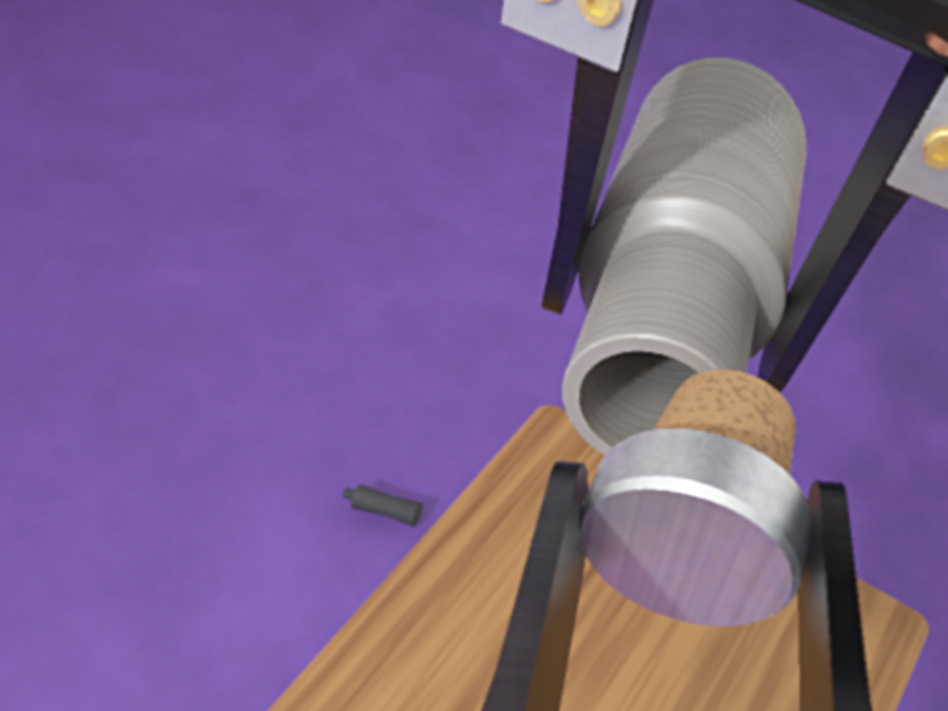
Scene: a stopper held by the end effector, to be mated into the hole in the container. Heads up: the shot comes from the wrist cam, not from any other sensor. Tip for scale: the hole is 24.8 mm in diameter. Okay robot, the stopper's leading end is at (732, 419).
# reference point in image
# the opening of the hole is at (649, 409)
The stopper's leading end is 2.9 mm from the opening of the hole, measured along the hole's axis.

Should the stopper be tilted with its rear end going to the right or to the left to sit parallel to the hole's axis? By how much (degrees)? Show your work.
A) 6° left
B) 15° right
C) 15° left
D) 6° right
Leading end at (732, 419)
30 mm back along its center line: (685, 560)
If it were straight, that would be at (708, 559)
The difference has a component of 22.0 px to the left
At about 6.9 px/mm, that's 22.0 / 6.9 = 3.2 mm
Its rear end leans asin(3.2 / 30) = 6° that way, so its leading end points to the right
Final answer: D
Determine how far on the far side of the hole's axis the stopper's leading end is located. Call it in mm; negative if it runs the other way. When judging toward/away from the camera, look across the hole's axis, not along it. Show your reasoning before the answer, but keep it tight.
Leading end at (732, 419), hole at (649, 409)
Gap along the axis ≈ 2.9 mm
Pushed straight in, it lands at (734, 408)
Its miss has a component of 20.4 px nearer to the camera
Scale that way ≈ 4.41 px/mm
Offset = 20.4 / 4.41 = 4.6 mm
Final answer: -4.6
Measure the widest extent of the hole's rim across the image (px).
144
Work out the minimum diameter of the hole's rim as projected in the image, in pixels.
106
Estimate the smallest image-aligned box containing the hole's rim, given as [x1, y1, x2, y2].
[578, 351, 720, 461]
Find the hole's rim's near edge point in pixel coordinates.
(658, 353)
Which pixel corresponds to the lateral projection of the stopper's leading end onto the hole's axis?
(646, 420)
